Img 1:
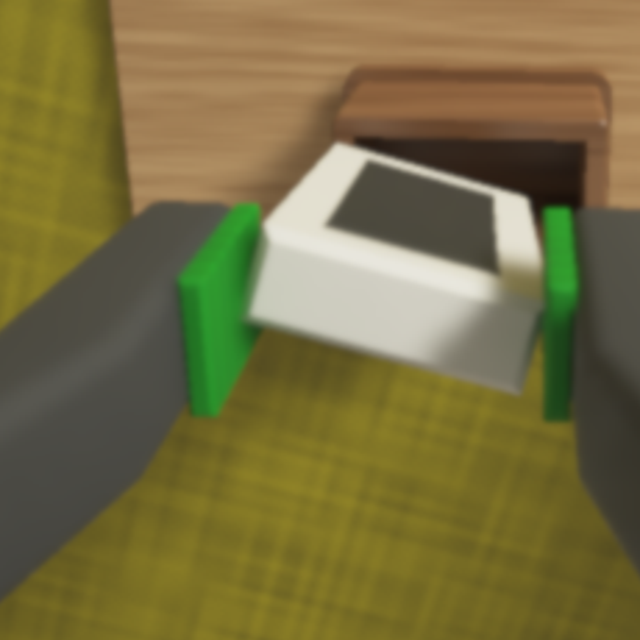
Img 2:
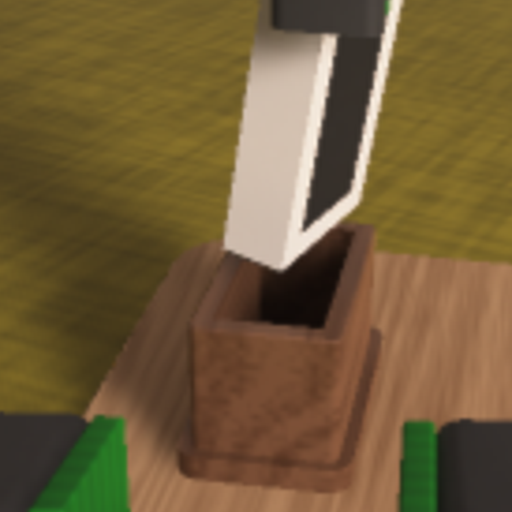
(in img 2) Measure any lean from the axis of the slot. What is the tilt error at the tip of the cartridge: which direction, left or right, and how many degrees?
Left, 8°
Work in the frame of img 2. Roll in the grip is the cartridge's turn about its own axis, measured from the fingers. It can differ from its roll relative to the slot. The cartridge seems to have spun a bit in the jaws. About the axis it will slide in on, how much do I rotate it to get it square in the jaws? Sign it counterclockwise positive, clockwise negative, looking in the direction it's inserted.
16°
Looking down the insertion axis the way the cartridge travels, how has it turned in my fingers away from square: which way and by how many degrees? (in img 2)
Clockwise, 16 degrees
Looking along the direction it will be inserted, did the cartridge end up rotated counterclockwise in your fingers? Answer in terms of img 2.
No
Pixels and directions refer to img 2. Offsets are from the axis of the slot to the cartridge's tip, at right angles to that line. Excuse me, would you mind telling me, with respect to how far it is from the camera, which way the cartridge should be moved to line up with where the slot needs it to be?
Nearer the camera
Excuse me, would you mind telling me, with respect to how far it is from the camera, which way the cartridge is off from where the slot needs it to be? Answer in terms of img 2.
Too far from the camera
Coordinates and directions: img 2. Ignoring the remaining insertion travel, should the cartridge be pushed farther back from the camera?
No.
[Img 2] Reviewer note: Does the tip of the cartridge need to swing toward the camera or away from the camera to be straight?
The tip needs to swing 4° toward the camera.
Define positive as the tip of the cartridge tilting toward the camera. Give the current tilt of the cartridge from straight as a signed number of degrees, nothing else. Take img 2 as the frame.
-4
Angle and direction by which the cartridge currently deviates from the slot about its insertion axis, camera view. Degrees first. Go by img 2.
16° clockwise
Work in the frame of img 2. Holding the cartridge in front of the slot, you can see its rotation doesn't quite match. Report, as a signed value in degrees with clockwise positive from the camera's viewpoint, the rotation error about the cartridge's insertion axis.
+16 degrees
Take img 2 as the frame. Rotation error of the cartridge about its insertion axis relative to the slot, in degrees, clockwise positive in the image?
+16
